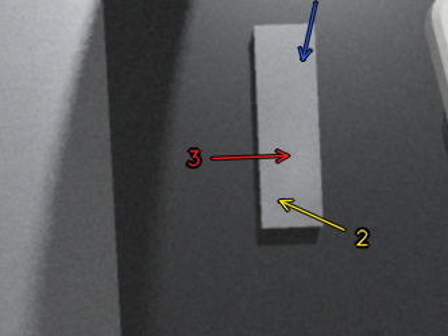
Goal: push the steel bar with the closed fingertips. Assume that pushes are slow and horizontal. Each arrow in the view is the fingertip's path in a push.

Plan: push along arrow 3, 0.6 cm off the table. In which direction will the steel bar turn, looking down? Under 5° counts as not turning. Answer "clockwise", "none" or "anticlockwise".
anticlockwise
